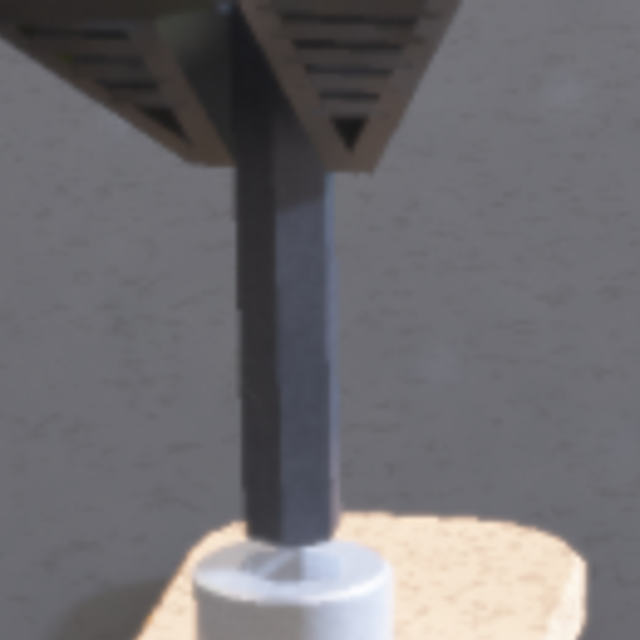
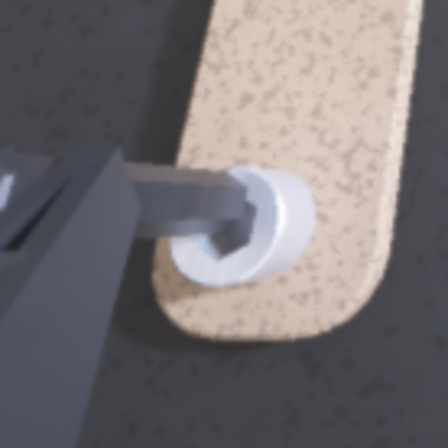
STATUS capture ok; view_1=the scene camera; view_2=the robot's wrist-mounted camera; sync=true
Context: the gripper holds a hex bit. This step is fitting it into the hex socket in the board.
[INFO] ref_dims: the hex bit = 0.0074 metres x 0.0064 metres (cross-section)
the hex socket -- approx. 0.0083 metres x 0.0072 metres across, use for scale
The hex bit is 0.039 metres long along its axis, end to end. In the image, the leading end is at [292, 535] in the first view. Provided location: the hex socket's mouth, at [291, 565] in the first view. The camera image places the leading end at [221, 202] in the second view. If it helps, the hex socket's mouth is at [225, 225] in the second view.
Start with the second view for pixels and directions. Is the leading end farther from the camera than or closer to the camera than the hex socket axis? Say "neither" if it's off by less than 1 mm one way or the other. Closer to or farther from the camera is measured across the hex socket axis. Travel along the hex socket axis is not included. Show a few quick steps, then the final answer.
The second view: leading end at [221, 202], hex socket at [225, 225]
The first view: leading end at [292, 535], hex socket at [291, 565]
Let g be the gap along the axis, d the offset away from the second view's camera, and s the offset downward in the second view
s ≈ -2.7 mm
In the second view it looks 0.9 mm out along the axis: 0.45 g + 0.89 d + 0.02 s = 0.9
In the first view it looks 2.1 mm out along the axis: 0.95 g + 0.06 d - 0.31 s = 2.1
Solving: g = 1.3 mm, d = 0.4 mm
Answer: neither
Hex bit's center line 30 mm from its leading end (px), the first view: [282, 118]
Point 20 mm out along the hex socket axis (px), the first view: [285, 290]
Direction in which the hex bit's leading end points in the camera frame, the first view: [-0.01, 0.87, 0.49]
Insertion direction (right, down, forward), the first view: [-0.01, 0.87, 0.49]
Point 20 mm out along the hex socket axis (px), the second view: [124, 228]
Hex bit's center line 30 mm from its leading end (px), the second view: [47, 199]
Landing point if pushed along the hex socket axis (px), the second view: [227, 202]
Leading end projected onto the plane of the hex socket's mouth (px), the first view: [293, 553]
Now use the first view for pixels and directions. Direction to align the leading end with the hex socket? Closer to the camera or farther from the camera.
Closer
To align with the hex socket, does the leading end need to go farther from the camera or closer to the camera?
Closer
